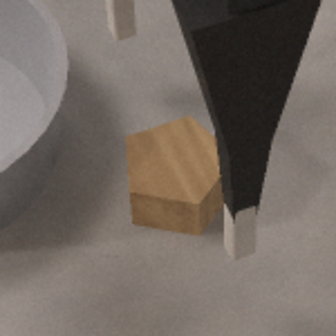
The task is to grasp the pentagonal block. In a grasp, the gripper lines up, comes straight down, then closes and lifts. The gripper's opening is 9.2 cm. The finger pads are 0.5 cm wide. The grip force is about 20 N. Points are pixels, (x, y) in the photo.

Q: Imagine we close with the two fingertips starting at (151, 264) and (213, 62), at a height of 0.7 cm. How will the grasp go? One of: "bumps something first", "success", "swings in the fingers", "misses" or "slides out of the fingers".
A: success
